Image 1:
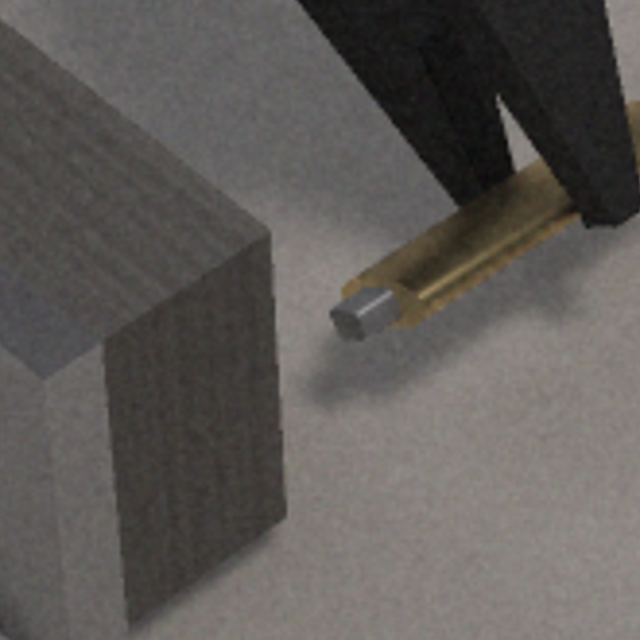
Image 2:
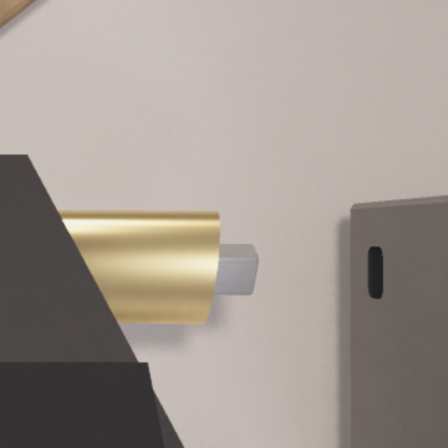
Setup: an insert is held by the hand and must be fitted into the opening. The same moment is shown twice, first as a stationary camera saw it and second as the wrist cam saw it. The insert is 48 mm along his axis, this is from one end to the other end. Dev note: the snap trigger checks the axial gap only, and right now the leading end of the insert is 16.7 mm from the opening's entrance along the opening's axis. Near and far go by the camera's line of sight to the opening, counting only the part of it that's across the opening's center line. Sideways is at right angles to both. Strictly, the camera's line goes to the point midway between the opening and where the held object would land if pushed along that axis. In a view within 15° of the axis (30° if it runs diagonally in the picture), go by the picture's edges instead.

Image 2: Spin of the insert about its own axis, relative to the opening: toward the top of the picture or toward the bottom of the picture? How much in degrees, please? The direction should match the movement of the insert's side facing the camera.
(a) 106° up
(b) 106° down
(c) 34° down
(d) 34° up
c

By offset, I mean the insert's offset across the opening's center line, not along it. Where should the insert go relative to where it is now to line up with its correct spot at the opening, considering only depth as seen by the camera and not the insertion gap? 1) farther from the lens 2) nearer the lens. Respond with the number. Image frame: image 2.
1
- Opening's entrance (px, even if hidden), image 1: (233, 414)
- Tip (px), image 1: (347, 325)
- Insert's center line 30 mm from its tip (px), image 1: (541, 199)
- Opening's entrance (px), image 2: (375, 272)
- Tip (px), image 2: (252, 269)
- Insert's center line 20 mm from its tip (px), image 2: (94, 268)
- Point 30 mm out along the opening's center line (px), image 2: (144, 272)
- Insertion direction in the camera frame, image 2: [1.00, 0.00, 0.00]
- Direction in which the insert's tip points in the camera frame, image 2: [1.00, 0.01, -0.01]
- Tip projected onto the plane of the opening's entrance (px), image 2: (384, 269)
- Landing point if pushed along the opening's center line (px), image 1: (235, 400)
